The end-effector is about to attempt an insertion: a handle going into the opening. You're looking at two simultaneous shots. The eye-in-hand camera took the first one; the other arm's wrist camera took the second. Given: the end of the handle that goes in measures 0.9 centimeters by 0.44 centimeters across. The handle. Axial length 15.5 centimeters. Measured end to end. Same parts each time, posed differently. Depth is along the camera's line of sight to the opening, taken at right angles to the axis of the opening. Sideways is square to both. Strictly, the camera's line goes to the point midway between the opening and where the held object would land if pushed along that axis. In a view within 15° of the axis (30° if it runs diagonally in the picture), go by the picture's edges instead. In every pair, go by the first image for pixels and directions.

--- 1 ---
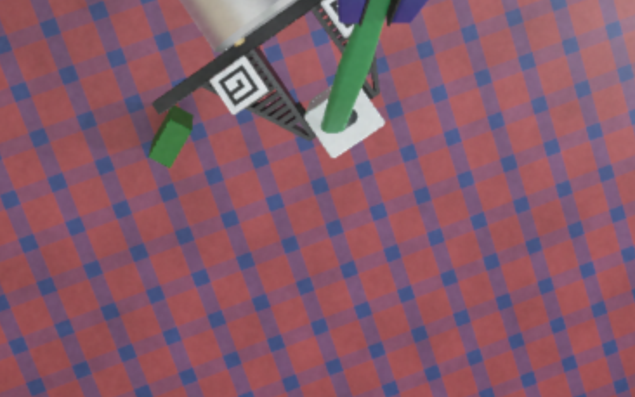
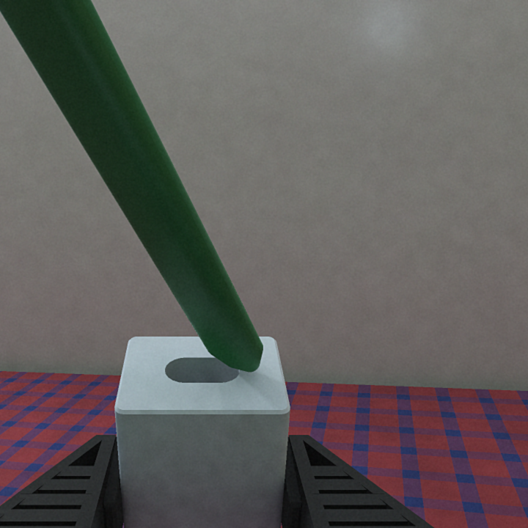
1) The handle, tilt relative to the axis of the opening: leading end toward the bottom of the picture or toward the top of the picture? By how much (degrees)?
27° down
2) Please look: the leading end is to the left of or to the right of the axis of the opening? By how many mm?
4.7 mm left
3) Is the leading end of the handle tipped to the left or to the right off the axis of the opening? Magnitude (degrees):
7° left
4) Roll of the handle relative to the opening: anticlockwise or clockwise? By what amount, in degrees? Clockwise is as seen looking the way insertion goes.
33° clockwise
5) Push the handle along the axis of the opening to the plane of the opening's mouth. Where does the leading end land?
(331, 129)

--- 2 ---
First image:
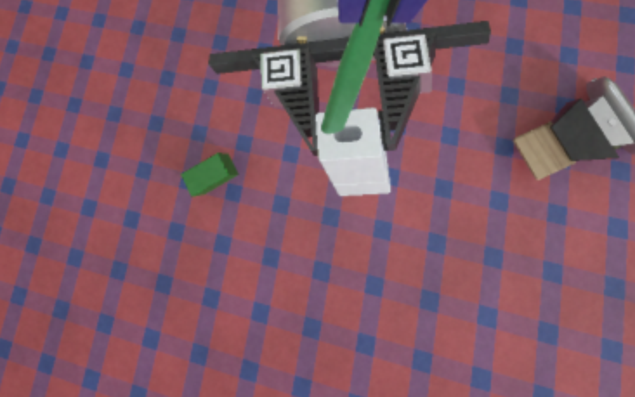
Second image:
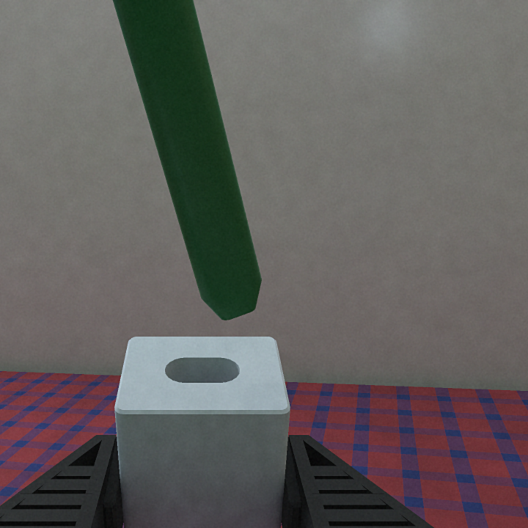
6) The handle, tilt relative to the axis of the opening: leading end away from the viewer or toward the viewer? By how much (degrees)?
5° away
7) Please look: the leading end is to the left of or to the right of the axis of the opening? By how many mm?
5.2 mm left
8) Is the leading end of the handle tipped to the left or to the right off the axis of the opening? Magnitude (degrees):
14° left
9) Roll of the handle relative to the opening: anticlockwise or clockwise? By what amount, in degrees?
14° anticlockwise
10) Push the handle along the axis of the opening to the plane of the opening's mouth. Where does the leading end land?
(334, 138)

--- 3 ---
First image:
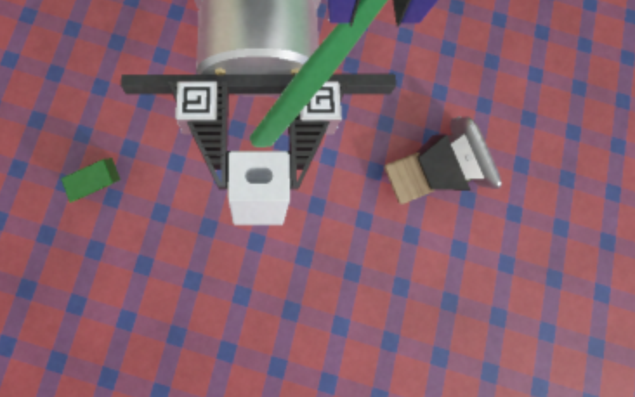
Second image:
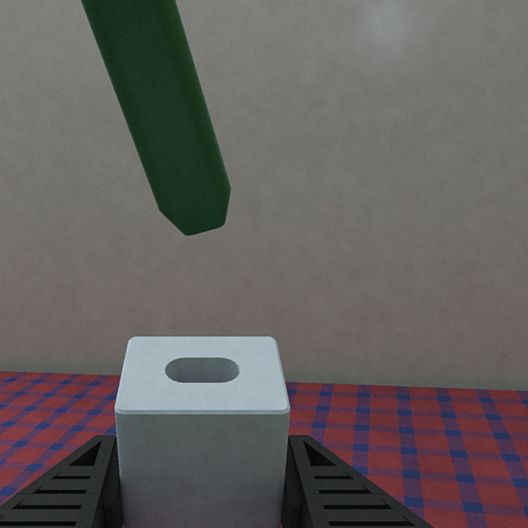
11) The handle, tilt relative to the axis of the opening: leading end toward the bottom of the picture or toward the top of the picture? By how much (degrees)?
5° down
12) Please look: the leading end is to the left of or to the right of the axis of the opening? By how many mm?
0.2 mm left
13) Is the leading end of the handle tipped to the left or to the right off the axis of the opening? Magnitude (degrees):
17° left
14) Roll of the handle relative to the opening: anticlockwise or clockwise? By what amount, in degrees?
0°
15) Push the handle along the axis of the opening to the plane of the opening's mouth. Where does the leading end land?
(258, 161)

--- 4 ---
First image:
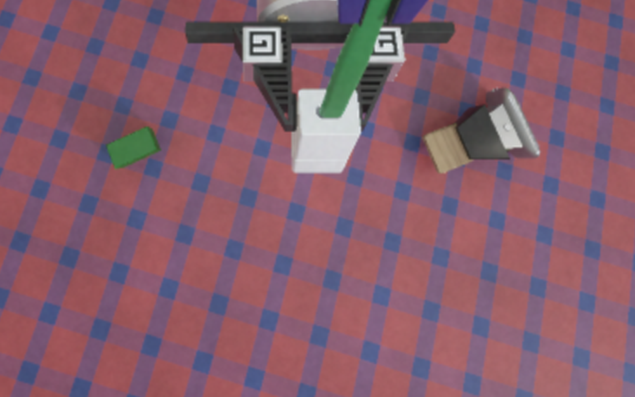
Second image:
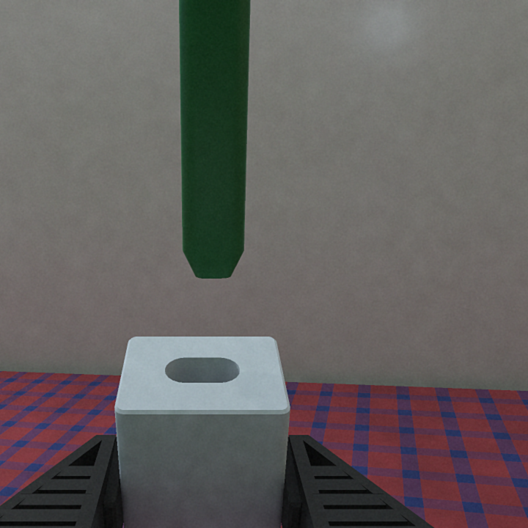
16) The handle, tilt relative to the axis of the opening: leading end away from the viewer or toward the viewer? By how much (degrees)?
4° away
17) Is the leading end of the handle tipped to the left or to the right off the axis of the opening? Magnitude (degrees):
1° left
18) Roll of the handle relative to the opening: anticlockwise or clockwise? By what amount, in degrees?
1° anticlockwise
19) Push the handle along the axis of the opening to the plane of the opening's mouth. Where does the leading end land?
(326, 126)

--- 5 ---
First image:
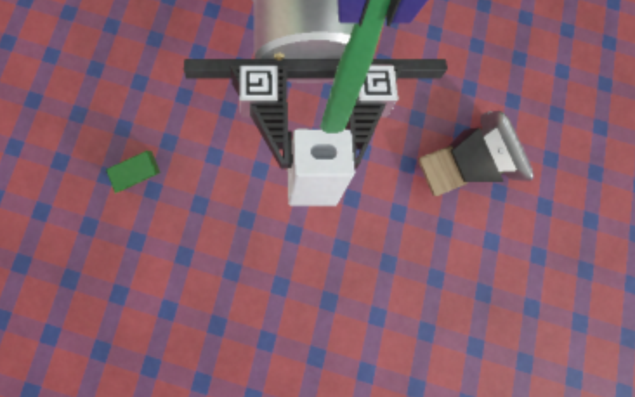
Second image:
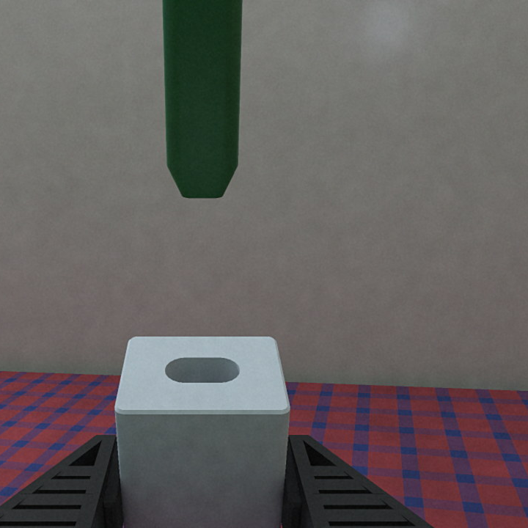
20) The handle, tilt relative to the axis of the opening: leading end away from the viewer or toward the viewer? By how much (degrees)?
0°
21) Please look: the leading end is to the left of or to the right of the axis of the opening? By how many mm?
0.0 mm
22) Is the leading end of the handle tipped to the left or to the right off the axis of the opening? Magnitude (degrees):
0°
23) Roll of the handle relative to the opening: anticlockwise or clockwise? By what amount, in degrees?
0°
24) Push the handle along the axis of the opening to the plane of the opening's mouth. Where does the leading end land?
(323, 151)
